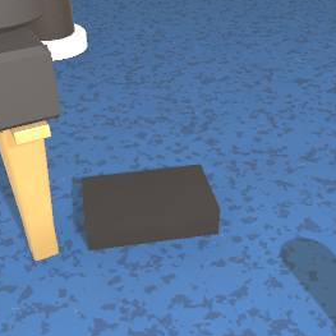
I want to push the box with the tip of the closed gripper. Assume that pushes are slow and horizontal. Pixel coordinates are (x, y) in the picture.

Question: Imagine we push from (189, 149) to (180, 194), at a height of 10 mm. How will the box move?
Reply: It slides, and turns clockwise by about 25° (seen from above).

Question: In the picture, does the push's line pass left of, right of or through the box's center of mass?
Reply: Right of it

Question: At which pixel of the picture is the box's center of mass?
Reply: (148, 204)

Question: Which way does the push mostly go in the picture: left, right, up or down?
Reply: down
